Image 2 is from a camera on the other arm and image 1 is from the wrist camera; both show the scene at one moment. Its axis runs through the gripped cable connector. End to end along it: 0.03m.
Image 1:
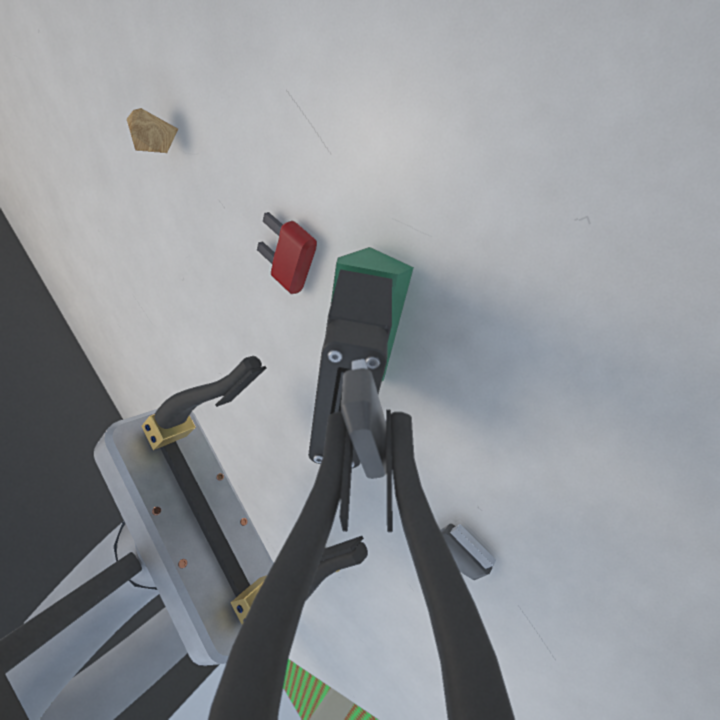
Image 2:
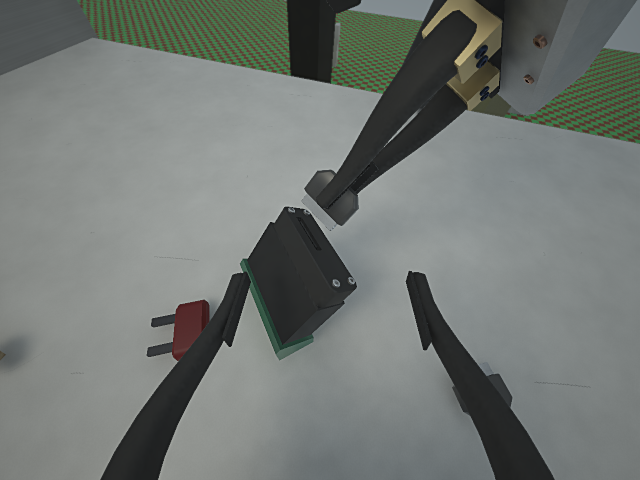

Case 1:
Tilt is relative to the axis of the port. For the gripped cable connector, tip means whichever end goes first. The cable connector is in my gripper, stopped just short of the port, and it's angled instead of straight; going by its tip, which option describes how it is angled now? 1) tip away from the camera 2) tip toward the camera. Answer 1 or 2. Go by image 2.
2
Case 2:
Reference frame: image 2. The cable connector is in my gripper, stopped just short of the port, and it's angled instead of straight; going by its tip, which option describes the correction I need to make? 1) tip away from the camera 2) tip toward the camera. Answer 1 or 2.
1
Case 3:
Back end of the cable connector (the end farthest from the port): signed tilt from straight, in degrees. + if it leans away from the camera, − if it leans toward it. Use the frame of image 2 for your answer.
2°
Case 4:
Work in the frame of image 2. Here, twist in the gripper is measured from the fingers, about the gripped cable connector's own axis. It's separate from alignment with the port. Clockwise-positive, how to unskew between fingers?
+10°
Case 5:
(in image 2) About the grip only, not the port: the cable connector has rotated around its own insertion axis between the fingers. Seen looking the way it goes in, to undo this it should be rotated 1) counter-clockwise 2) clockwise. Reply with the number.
2
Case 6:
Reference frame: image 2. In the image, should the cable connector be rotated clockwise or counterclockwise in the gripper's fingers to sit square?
clockwise
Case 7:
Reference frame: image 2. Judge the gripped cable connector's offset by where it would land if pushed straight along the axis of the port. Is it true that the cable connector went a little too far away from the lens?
Yes
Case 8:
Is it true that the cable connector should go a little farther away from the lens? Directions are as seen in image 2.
No
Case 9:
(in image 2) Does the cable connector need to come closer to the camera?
Yes.
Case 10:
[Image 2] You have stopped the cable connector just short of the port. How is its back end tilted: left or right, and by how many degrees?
Right, 3°
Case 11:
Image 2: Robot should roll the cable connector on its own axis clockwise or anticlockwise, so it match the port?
clockwise
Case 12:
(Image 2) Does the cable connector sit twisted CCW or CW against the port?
It sits twisted 23° CCW.
